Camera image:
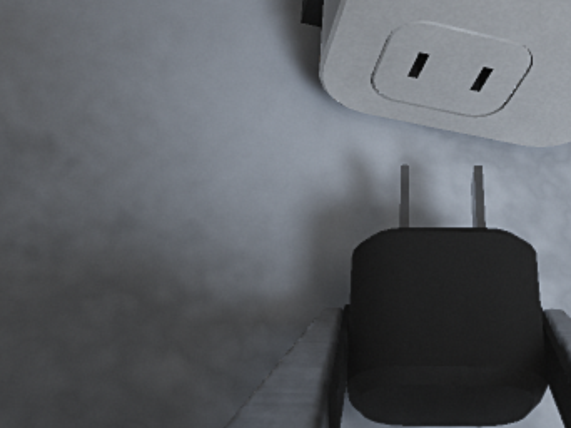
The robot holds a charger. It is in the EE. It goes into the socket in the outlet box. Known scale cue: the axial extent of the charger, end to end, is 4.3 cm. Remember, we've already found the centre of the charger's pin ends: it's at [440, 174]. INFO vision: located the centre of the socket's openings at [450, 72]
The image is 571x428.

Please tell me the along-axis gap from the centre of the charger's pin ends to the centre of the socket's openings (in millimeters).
22.1 mm
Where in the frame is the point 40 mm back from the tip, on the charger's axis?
[445, 389]
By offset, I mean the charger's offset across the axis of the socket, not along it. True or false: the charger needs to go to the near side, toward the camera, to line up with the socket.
True
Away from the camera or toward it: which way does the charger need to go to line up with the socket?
toward
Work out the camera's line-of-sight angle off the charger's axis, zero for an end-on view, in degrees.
55°
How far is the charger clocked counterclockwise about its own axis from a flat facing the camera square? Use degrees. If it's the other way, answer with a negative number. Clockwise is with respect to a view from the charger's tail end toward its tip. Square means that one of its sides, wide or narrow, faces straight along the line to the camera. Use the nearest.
-4
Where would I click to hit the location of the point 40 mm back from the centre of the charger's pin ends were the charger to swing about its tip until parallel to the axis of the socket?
[445, 389]
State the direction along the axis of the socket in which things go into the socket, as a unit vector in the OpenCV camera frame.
[0.01, -0.88, 0.47]
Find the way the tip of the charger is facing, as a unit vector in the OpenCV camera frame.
[0.01, -0.88, 0.47]
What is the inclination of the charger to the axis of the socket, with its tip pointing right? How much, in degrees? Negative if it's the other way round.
0
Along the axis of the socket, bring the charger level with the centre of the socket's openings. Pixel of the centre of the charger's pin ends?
[438, 77]
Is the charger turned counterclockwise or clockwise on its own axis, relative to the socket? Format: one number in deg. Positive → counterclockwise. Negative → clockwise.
17
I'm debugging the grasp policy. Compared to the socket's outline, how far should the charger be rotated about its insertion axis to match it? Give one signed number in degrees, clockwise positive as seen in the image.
17°
